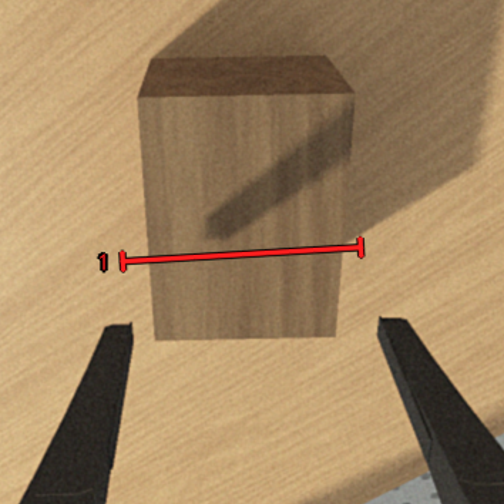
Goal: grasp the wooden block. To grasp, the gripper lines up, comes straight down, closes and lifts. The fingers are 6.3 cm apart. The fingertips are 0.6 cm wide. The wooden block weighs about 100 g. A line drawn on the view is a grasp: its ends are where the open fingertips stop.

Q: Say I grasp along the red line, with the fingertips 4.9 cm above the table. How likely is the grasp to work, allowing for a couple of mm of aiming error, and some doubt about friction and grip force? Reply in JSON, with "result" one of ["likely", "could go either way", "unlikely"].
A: {"result": "unlikely"}
